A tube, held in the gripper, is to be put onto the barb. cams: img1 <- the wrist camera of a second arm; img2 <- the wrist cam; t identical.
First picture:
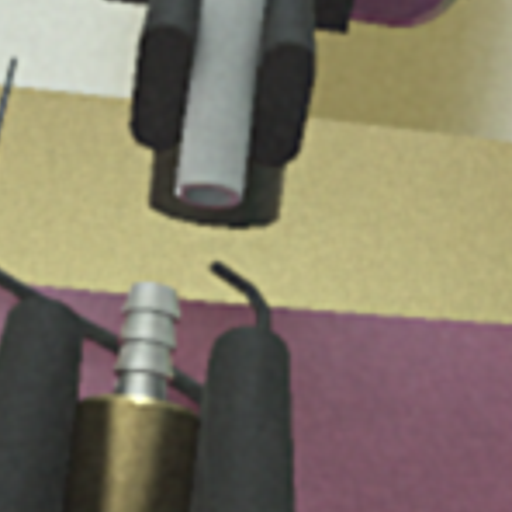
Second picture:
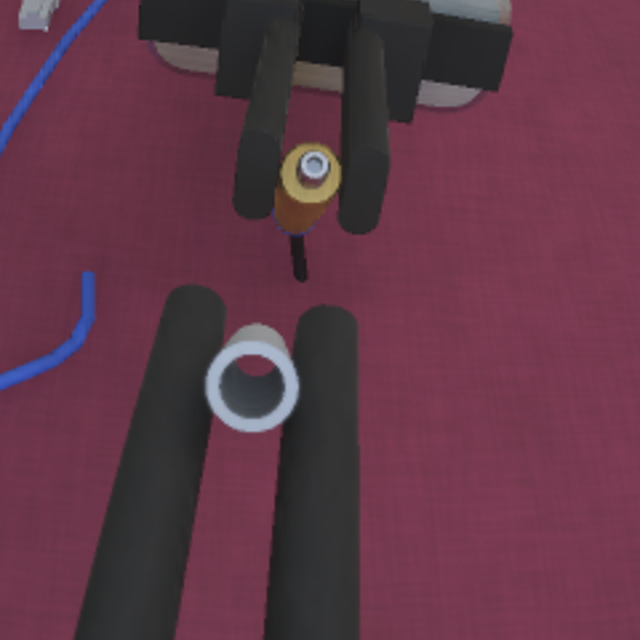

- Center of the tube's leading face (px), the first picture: [208, 196]
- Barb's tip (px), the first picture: [154, 289]
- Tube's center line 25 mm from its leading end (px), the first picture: [229, 33]
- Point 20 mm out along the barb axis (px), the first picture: [178, 109]
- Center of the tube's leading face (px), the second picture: [256, 354]
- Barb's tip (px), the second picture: [314, 164]
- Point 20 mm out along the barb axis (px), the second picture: [322, 146]
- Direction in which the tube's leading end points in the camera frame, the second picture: [-0.11, 0.13, 0.99]
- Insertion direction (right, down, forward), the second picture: [-0.11, 0.13, 0.99]
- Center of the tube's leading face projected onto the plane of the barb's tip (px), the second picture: [258, 344]
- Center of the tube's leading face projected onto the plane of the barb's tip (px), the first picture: [188, 366]
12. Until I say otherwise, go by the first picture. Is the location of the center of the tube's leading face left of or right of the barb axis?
Right
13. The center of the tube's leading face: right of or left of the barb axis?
Right
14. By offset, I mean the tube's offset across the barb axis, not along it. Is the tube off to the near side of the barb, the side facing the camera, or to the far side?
far
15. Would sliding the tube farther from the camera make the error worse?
Yes
